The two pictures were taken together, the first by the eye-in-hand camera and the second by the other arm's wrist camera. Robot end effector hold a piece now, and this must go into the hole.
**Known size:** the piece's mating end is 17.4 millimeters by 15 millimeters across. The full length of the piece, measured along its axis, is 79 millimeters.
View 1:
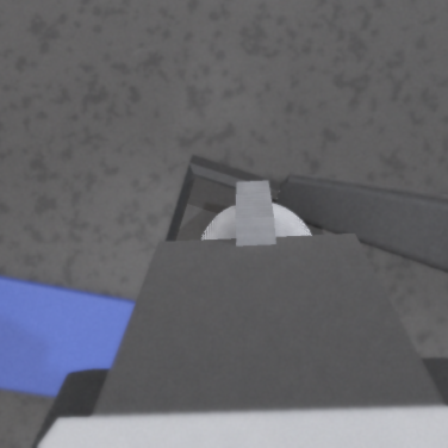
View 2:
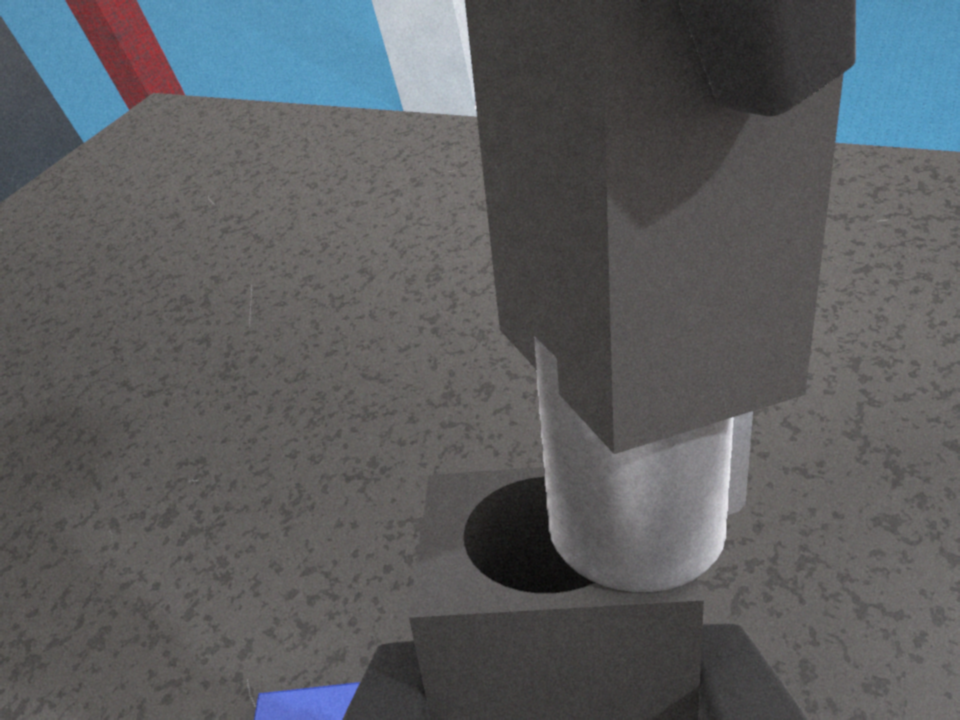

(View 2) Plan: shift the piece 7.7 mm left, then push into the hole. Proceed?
No. Roll the piece 21 degrees clockwise, as seen from its tail end. Then make that move, and slide it straight in.
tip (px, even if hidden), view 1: x=257, y=260
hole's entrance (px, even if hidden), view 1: x=230, y=316
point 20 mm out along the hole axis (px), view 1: x=227, y=385
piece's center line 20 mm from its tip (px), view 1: x=260, y=316
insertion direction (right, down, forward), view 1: [0.06, 0.01, 1.00]
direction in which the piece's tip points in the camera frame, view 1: [0.06, 0.01, 1.00]
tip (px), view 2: x=635, y=530
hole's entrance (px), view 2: x=547, y=529
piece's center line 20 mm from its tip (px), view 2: x=633, y=326
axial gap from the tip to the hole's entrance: 0.2 mm
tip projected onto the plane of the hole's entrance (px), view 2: x=635, y=531
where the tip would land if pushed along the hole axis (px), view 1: x=257, y=259
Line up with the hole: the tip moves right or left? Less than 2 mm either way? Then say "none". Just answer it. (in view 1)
left
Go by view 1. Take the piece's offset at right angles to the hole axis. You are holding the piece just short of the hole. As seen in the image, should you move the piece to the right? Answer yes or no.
No
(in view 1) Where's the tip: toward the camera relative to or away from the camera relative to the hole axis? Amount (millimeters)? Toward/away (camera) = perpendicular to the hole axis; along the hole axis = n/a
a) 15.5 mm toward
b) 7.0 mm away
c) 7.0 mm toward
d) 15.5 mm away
c
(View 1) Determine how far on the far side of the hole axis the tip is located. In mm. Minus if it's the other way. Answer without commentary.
-7.0
